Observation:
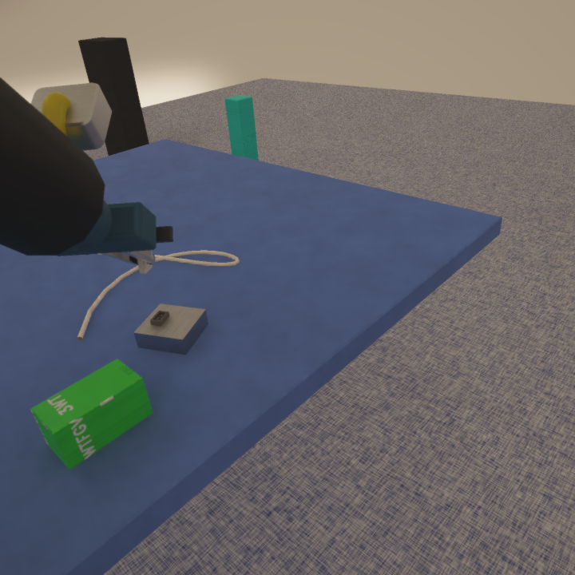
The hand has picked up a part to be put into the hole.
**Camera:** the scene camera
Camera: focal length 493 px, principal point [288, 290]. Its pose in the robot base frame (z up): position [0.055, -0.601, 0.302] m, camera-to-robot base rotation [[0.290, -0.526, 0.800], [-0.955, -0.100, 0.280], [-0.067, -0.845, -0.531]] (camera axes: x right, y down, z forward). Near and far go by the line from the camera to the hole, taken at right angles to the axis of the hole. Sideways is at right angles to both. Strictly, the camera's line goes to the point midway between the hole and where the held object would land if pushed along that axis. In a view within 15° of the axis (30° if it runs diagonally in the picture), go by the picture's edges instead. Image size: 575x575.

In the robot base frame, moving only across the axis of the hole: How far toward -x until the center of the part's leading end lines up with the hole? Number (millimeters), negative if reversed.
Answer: -4

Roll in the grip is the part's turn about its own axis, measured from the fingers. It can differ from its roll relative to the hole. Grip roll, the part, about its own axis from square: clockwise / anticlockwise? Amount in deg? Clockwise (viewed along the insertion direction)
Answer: Unclear from this view: probably between 35° clockwise and 2° clockwise. I'd look again from closer, or from another side.

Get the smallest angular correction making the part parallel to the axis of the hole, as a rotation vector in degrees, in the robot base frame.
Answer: [-5, 2, 0]

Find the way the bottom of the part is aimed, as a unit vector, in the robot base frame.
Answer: [0.03, 0.09, -1.00]

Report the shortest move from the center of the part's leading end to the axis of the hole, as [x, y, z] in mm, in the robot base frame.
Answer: [4.3, 1.5, 0.0]

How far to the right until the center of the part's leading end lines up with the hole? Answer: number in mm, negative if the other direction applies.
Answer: 1

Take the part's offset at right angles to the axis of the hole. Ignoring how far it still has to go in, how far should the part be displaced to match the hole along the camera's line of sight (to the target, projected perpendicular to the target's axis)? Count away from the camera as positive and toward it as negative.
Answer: +4 mm

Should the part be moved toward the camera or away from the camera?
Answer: away from the camera

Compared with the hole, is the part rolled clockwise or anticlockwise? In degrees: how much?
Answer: Hard to tell from this view: probably between 18° clockwise and 15° anticlockwise. A closer look or another angle would help.

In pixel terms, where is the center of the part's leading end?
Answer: [146, 270]

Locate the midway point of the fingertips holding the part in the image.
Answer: [145, 260]

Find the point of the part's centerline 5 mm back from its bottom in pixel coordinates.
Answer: [145, 265]

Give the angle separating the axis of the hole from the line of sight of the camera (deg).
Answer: 57°

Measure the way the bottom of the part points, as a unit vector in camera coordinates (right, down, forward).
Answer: [-0.01, 0.82, 0.58]

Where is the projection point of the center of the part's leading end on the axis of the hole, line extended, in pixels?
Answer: [147, 267]

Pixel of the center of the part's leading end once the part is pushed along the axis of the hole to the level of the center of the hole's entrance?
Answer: [158, 318]
